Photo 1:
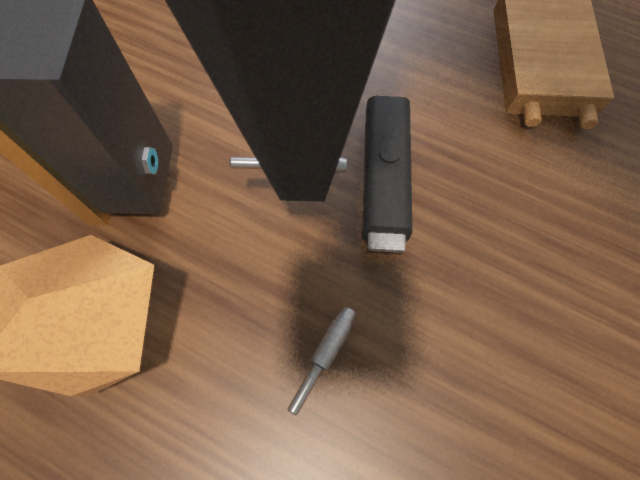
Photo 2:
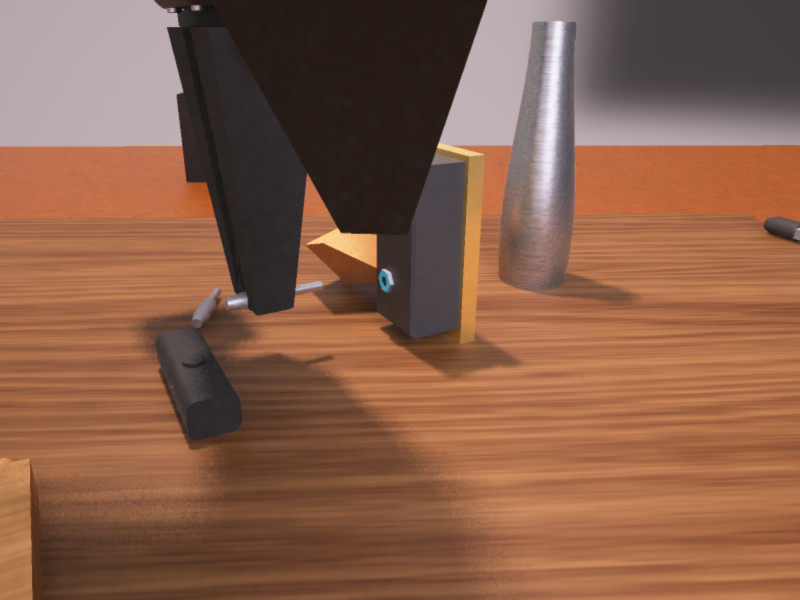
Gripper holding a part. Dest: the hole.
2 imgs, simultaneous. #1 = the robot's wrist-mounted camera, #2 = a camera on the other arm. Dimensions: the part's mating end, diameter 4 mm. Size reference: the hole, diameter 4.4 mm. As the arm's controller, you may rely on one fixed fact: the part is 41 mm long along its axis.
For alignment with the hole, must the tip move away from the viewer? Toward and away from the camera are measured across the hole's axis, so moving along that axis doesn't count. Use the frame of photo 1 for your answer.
yes
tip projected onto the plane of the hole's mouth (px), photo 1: (149, 161)
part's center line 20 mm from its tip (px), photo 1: (287, 164)
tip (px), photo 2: (322, 285)
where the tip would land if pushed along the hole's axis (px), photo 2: (382, 273)
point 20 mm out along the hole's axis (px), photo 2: (343, 289)
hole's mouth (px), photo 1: (152, 160)
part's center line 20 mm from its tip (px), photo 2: (276, 294)
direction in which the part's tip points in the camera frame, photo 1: [-1.00, -0.03, 0.01]
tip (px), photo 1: (230, 162)
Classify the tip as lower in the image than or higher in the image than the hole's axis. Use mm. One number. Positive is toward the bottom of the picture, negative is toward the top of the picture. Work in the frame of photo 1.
0.1
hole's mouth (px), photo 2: (384, 281)
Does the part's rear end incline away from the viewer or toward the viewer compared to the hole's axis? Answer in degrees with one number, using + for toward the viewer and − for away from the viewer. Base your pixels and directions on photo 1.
-1
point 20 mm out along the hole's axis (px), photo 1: (208, 161)
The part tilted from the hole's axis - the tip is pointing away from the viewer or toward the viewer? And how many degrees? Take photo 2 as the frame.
0°
